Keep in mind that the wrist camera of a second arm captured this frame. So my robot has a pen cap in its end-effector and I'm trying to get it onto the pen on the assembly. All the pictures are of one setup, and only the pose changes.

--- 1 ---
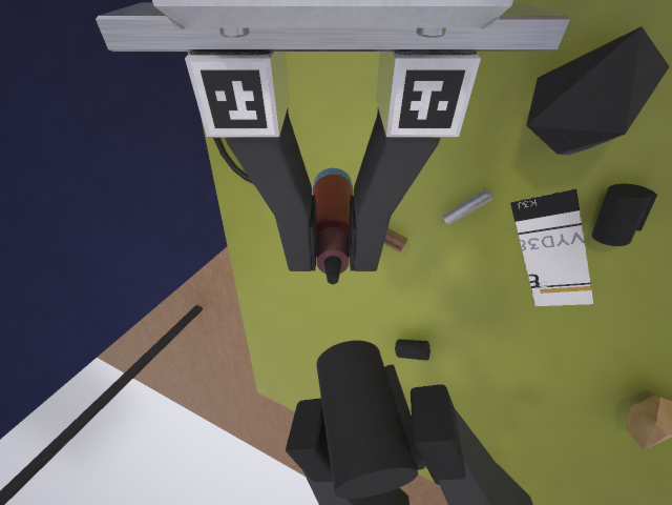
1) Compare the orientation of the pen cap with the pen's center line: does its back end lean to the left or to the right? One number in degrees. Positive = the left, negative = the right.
-10

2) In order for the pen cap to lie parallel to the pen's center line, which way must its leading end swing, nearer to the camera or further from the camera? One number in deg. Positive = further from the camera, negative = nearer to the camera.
4

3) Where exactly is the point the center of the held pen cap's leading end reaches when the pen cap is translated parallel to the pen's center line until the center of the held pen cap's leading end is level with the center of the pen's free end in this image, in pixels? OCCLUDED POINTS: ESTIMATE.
(345, 289)

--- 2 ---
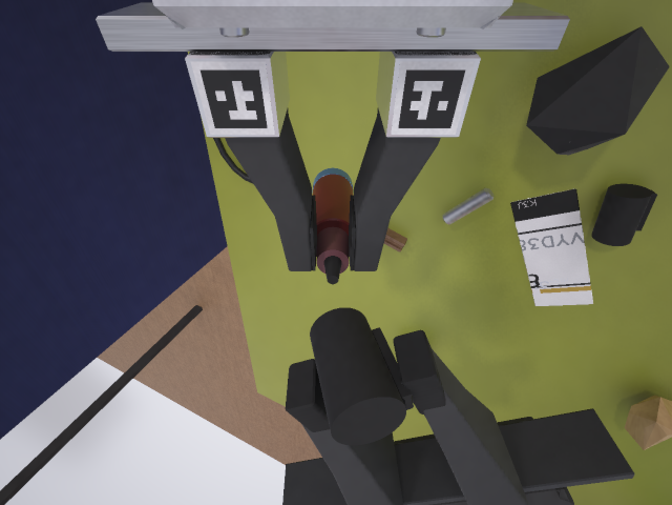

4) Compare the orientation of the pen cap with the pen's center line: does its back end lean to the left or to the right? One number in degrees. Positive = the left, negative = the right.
-13

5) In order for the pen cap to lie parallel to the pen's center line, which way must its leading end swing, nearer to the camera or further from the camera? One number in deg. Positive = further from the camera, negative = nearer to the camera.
-5

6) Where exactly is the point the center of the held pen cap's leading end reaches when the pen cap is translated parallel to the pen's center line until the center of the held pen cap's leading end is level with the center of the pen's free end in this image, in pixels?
(338, 289)

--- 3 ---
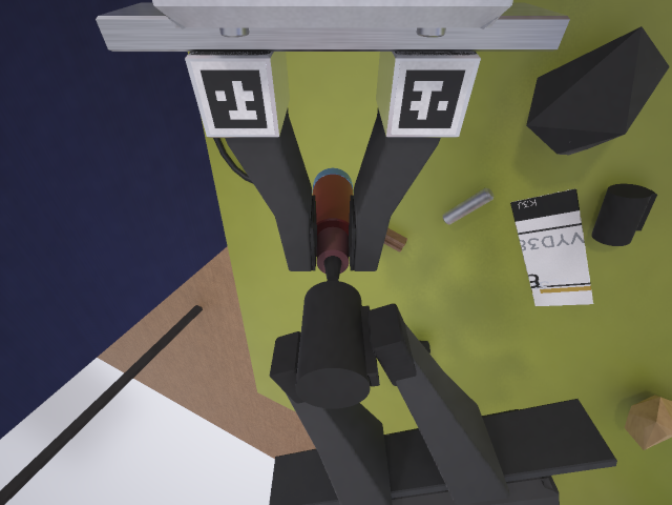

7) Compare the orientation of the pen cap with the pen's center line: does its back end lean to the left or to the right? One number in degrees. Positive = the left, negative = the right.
0

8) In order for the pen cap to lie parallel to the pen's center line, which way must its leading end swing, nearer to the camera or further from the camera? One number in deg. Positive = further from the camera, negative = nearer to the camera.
0

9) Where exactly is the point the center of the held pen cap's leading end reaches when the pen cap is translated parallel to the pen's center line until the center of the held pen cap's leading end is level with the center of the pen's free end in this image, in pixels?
(332, 280)
